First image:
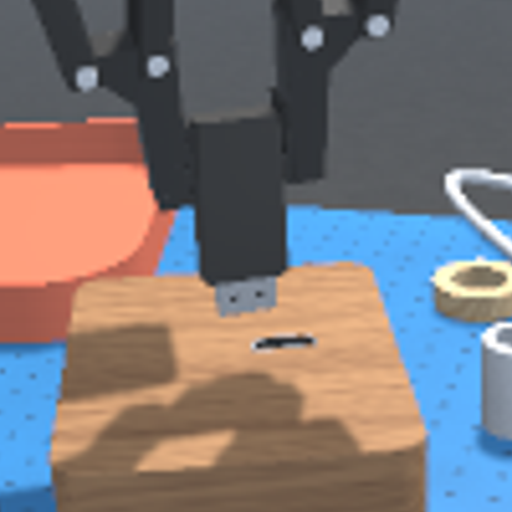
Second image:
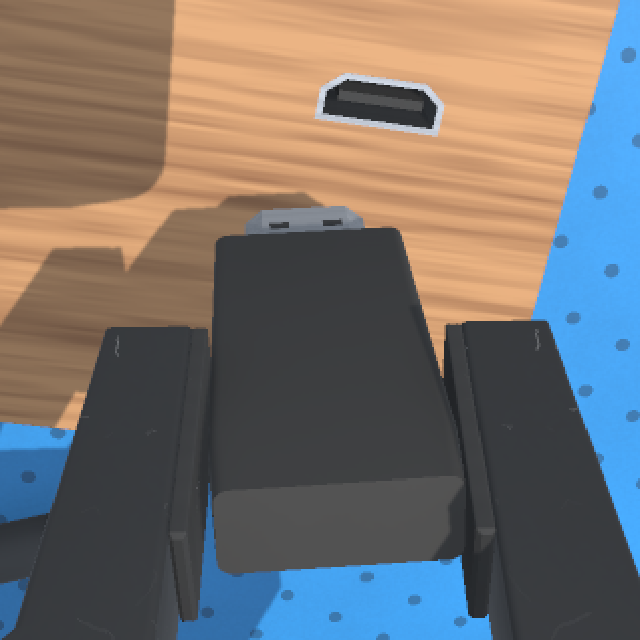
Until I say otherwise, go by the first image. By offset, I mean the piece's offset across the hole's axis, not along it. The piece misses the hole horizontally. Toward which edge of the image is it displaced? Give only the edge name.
left

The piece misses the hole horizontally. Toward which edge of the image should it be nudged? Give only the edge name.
right

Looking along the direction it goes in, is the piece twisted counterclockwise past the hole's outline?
Yes.

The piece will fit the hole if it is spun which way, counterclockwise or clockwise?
clockwise

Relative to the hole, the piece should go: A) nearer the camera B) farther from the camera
B
